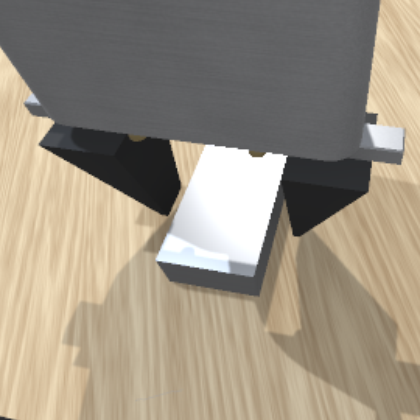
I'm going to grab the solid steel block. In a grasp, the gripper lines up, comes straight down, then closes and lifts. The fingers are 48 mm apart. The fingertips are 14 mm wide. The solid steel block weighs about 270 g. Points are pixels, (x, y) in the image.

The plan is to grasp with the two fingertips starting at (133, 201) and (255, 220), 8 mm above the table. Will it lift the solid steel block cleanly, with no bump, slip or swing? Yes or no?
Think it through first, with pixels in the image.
Way in: a finger hits the solid steel block at (257, 194).
Answer: No
